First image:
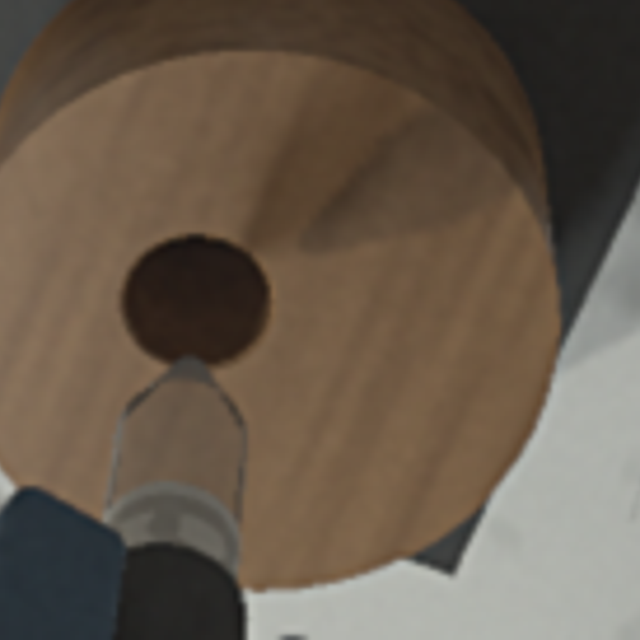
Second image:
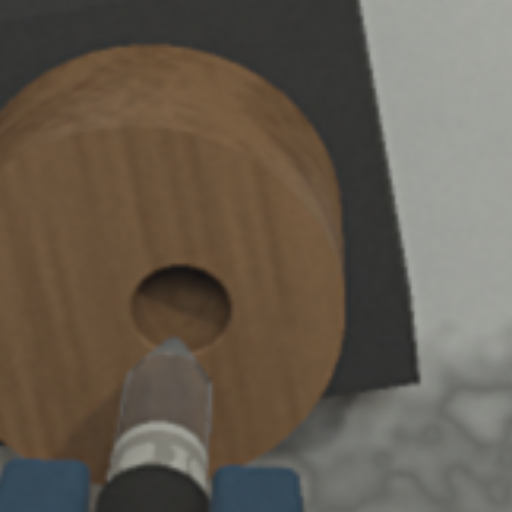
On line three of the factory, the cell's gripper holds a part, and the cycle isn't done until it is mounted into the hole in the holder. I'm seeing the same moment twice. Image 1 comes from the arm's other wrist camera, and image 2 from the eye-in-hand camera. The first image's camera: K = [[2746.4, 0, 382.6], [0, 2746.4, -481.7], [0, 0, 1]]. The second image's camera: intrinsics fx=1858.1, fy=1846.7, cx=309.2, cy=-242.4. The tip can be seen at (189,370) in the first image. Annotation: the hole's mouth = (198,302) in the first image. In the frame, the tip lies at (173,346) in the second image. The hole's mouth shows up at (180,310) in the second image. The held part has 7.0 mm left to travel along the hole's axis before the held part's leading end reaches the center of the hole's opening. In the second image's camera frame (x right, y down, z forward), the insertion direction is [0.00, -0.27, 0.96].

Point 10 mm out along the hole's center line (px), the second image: (173,370)
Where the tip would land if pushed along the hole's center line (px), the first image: (196,310)
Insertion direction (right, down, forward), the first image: [0.00, -0.27, 0.96]
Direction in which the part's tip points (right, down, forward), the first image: [0.00, -0.27, 0.96]
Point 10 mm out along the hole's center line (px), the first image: (187,390)
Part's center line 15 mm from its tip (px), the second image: (161,446)
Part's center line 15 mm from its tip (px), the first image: (172,518)
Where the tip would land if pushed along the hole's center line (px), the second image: (178,305)
